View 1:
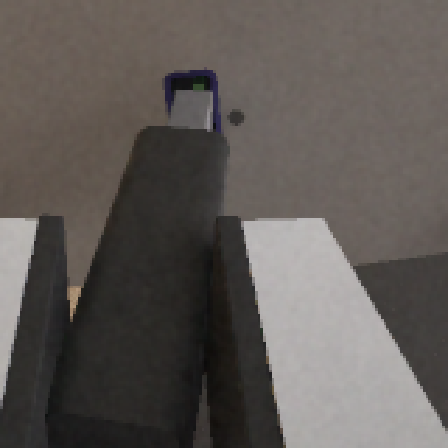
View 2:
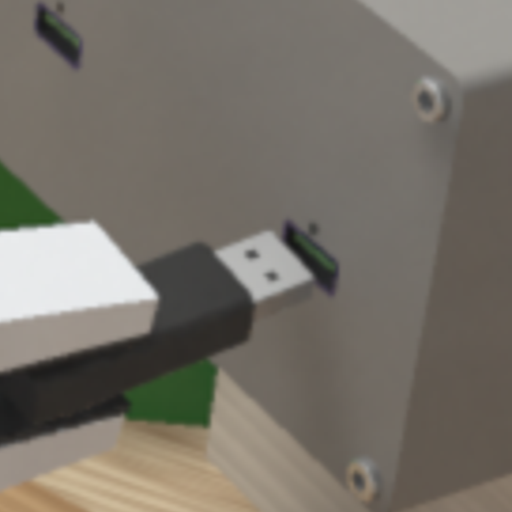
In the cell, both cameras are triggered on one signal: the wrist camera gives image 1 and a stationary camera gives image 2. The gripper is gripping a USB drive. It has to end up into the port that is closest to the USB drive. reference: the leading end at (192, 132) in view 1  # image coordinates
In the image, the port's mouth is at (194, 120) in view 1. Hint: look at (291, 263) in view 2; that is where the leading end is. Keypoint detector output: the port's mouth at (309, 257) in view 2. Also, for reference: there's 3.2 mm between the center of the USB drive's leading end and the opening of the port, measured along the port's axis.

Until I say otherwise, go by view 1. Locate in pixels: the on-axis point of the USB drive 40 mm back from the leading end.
(136, 377)
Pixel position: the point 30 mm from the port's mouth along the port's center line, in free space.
(196, 273)
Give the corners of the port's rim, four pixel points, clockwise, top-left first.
(169, 78), (210, 74), (218, 160), (179, 163)
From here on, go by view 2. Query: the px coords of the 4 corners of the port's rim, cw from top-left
(287, 222), (336, 265), (331, 293), (283, 250)
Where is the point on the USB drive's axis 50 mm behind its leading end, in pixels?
(10, 376)
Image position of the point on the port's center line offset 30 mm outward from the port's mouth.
(145, 306)
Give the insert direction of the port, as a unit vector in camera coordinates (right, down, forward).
[0.87, -0.23, 0.43]
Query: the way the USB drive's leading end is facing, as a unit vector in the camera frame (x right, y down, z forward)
[0.87, -0.32, 0.36]
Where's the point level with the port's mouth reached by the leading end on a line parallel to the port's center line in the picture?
(308, 258)
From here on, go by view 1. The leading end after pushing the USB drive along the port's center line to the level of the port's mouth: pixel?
(192, 120)
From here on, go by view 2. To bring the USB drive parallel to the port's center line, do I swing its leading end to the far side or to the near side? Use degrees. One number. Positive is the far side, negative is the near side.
4.3
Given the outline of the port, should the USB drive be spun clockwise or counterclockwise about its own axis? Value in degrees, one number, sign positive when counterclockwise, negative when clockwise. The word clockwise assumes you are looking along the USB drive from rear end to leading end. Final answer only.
7.2
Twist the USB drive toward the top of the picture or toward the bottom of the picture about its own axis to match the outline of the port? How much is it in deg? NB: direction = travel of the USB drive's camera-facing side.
Up, 7.2°
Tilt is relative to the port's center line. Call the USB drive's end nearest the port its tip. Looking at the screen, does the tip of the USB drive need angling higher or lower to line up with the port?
Lower
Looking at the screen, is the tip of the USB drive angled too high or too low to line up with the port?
Too high
